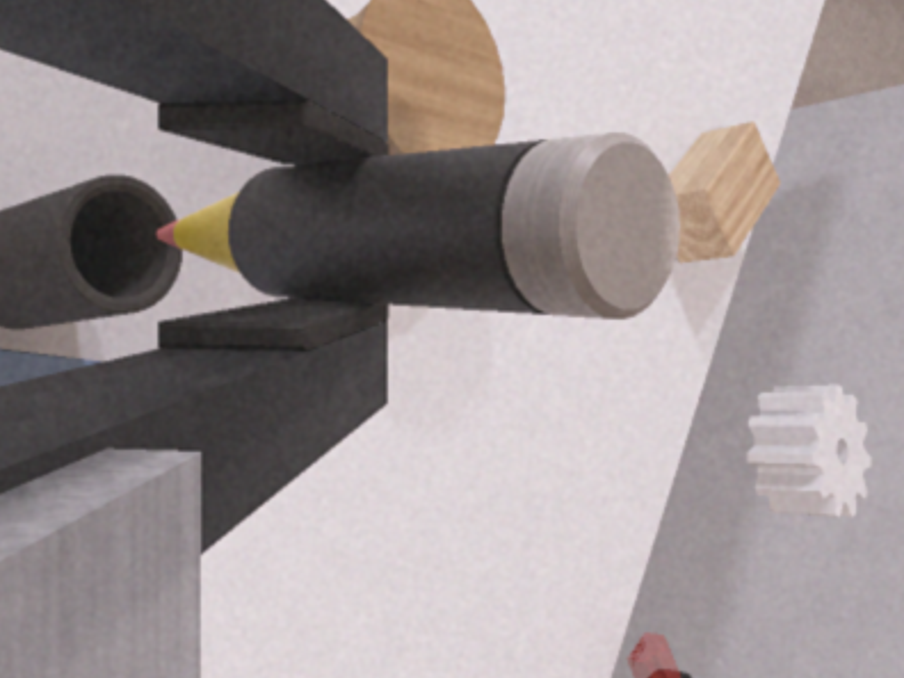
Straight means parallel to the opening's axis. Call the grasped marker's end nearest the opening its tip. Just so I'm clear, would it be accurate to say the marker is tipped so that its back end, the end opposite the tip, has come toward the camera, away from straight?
Yes
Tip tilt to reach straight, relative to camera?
5° toward the camera.
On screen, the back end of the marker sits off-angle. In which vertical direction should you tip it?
Up
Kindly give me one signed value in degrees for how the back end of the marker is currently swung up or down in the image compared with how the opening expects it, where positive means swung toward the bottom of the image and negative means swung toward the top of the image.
+6°
